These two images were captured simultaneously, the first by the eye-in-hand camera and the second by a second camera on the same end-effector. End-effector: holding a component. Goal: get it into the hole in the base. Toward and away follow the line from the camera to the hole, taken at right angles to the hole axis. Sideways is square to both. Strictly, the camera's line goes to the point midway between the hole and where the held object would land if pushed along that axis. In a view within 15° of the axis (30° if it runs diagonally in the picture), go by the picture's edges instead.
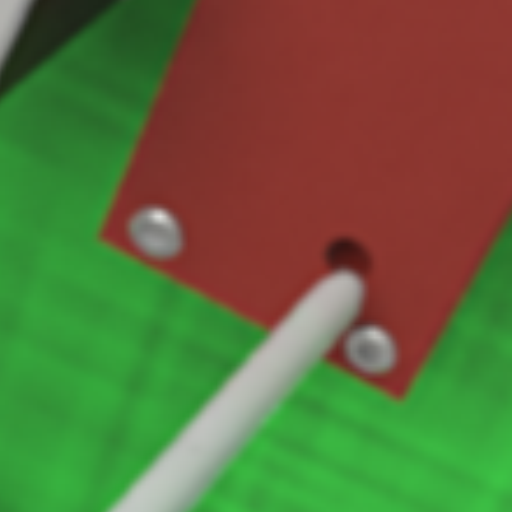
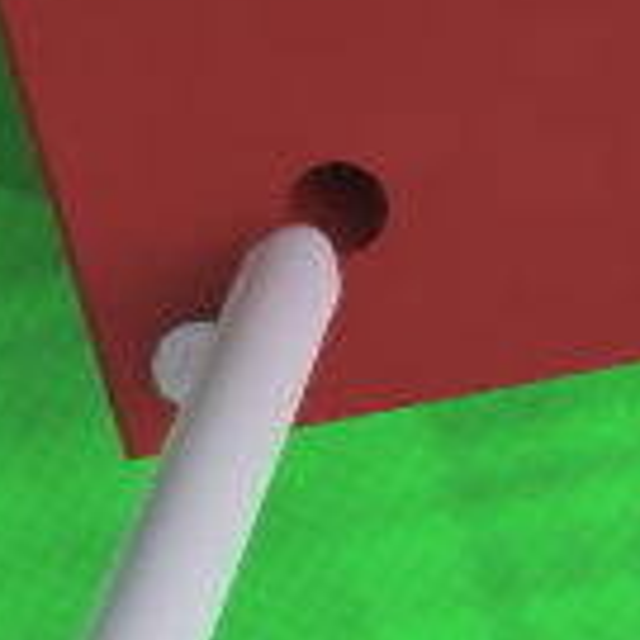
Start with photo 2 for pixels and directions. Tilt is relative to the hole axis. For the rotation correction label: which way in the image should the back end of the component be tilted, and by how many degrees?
Right, 8°
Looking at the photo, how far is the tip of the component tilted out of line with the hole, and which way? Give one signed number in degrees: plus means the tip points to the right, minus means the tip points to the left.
8°
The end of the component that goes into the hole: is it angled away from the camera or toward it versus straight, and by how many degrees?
Away from the camera, 4°
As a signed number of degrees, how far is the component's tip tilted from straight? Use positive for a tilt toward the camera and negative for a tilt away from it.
-4°
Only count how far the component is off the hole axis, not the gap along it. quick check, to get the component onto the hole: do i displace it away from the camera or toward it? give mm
toward the camera, 1.8 mm
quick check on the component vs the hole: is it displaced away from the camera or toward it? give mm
away from the camera, 1.8 mm
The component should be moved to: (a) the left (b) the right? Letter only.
b
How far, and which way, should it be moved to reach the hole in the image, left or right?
1.6 mm right
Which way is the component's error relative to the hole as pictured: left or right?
Left
